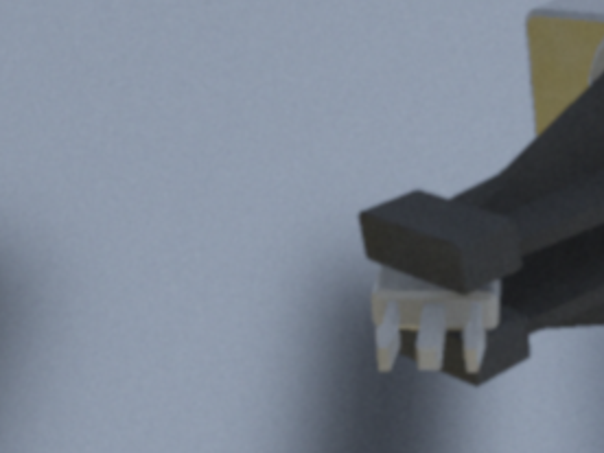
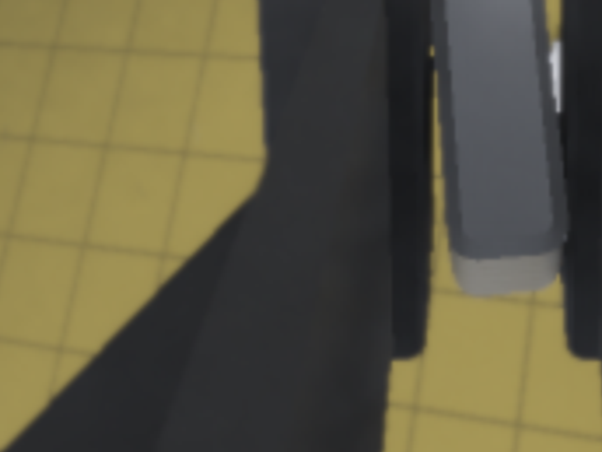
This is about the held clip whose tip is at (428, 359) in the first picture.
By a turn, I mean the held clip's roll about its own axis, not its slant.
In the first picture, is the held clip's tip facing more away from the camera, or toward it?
Toward
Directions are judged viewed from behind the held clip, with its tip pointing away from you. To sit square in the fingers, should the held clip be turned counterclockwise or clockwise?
Clockwise
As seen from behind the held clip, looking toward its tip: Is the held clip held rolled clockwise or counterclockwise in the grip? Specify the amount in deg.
4.9° counterclockwise
